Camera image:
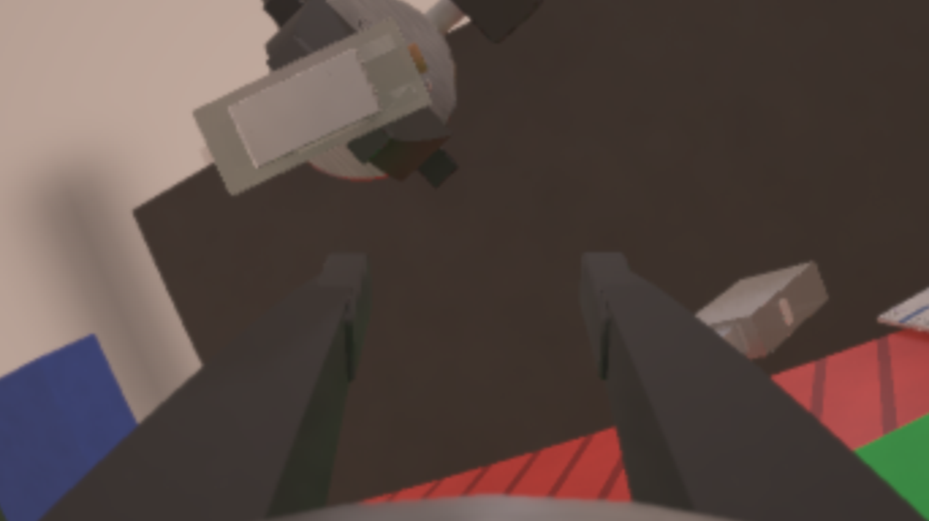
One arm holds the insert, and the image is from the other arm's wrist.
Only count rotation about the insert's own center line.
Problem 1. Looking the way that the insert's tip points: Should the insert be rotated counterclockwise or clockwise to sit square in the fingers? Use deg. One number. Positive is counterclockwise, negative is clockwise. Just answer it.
-19
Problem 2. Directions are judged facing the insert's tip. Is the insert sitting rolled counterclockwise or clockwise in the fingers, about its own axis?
clockwise
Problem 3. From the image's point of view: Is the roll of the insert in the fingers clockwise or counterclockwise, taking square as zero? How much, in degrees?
clockwise, 19°
